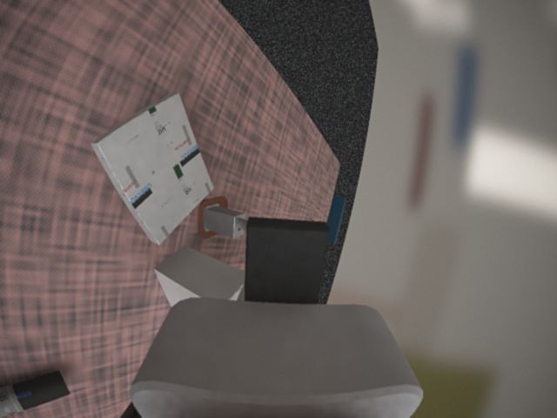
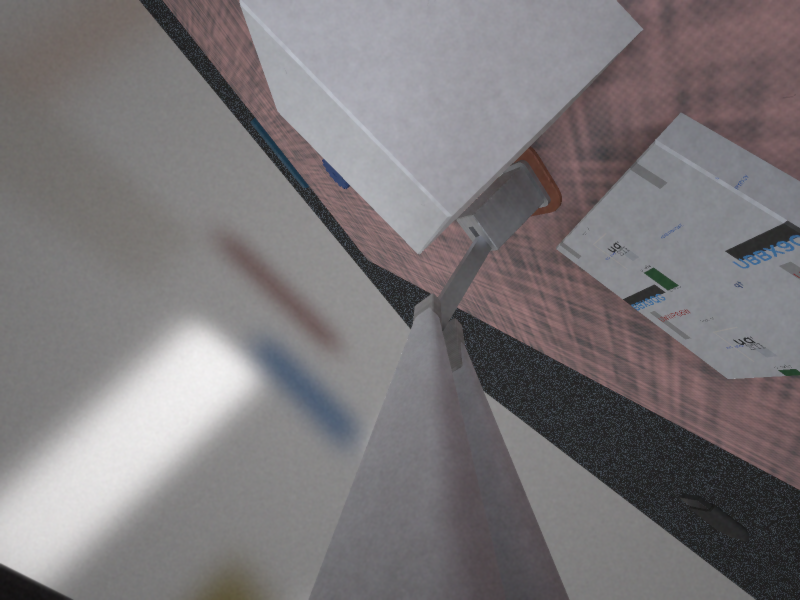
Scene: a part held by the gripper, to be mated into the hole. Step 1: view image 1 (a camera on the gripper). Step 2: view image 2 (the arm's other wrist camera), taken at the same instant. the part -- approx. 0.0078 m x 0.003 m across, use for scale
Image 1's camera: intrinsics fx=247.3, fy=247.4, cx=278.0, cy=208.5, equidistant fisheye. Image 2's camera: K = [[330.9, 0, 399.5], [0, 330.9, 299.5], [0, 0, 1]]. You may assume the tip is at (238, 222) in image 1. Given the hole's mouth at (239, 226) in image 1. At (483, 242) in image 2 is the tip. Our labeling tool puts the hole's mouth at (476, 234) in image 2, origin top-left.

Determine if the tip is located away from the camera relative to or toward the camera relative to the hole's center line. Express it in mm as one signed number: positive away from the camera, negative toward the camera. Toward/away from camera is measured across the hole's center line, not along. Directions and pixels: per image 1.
-4.2
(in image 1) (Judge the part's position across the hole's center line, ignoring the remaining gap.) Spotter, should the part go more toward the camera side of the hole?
No
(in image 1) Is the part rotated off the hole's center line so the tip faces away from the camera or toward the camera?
away
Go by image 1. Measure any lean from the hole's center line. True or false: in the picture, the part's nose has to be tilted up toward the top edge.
False
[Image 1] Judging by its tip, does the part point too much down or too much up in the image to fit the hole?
up
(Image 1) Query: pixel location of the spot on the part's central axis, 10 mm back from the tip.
(245, 225)
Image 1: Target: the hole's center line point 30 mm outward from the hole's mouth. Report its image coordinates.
(270, 235)
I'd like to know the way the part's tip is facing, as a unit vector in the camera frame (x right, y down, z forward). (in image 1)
[-0.66, -0.20, 0.72]
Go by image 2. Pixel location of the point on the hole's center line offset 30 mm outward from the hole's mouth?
(429, 281)
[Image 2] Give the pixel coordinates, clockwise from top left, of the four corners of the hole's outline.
(468, 227), (472, 226), (484, 241), (479, 242)
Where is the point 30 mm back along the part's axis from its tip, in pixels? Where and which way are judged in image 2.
(453, 292)
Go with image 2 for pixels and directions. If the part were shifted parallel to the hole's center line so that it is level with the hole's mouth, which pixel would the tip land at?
(485, 241)
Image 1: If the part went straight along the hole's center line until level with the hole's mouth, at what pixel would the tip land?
(237, 222)
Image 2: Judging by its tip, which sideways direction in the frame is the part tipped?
Left
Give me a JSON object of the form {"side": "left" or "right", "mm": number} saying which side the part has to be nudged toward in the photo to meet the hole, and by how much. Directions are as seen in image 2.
{"side": "left", "mm": 4.9}
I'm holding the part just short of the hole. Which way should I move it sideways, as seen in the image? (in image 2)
Left.
